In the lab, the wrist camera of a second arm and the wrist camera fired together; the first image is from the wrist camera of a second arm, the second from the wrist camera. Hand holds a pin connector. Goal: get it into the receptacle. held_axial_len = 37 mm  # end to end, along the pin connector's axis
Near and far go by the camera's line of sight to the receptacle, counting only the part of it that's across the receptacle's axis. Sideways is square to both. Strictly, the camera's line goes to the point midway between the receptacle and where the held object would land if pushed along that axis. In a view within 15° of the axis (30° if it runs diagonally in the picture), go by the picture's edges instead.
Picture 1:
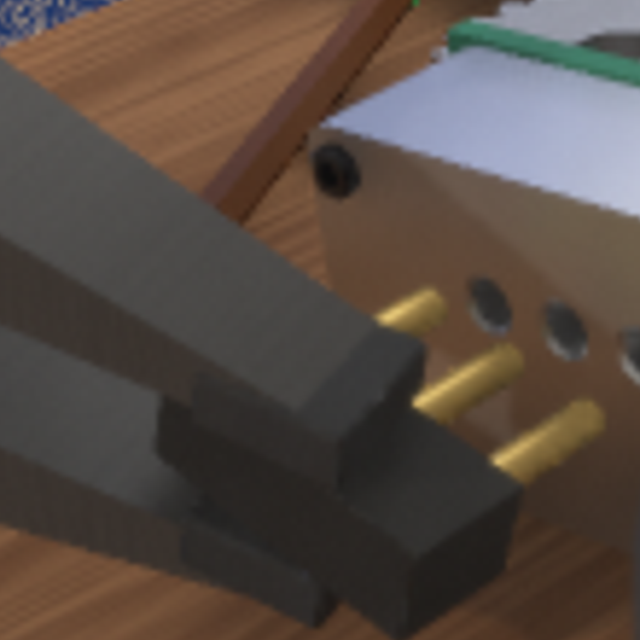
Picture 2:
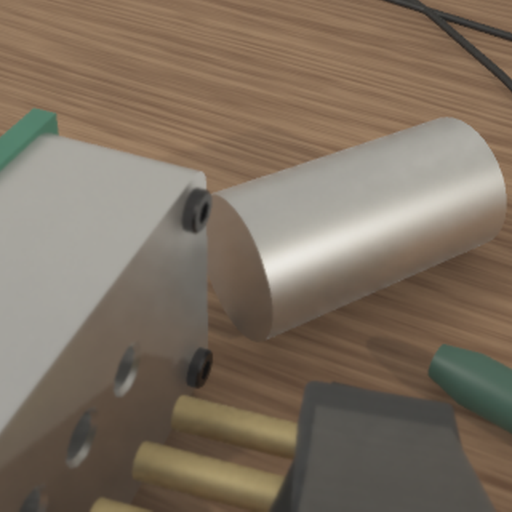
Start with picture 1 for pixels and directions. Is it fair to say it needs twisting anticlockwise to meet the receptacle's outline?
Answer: Yes

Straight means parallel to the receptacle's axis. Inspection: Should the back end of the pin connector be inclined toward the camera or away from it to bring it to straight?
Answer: The back end should be inclined 3° away from the camera.

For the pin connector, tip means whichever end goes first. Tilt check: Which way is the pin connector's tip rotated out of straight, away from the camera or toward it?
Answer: The tip is rotated 3° away from the camera.

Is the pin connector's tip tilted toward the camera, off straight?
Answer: No.
